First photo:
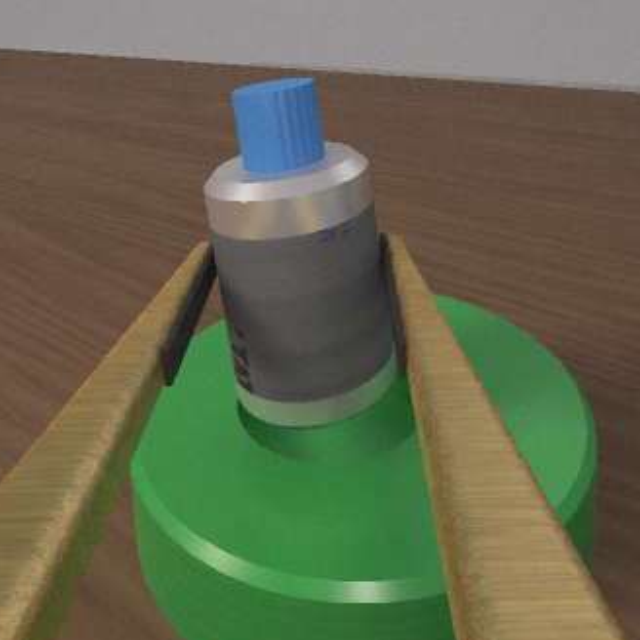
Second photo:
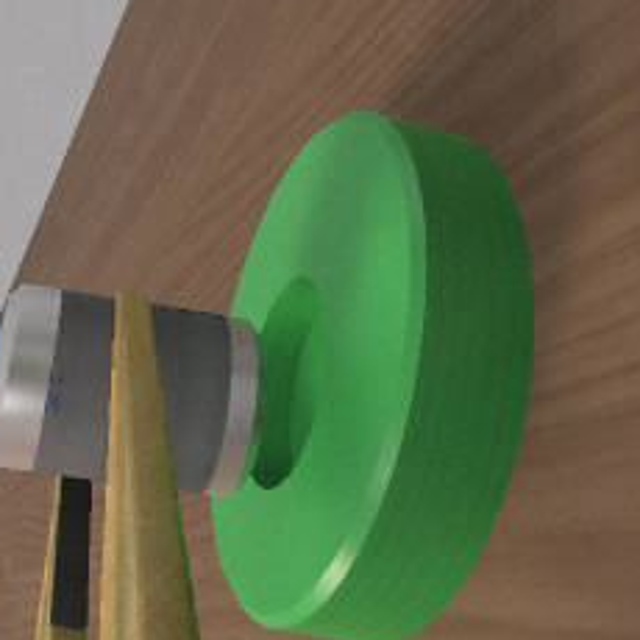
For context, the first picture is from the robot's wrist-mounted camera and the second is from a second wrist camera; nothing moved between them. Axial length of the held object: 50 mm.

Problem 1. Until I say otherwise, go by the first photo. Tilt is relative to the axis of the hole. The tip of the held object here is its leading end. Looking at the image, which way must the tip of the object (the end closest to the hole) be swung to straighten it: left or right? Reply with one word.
left
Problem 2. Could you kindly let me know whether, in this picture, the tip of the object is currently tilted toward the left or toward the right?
The tip is tilted toward the right.
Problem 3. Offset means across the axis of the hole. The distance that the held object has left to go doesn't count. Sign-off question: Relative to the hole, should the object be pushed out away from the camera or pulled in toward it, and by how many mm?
Out away from the camera, 5.9 mm
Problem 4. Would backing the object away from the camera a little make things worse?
No
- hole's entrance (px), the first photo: (332, 393)
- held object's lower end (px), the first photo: (318, 383)
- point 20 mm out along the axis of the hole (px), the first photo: (327, 284)
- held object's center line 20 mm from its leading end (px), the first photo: (300, 268)
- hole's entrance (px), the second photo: (281, 379)
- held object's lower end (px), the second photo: (246, 407)
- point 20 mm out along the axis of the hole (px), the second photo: (159, 351)
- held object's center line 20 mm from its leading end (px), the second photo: (115, 388)
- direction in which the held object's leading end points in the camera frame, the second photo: [0.98, 0.17, 0.10]
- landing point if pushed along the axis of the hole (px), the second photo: (283, 415)
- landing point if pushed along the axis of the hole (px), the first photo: (320, 417)
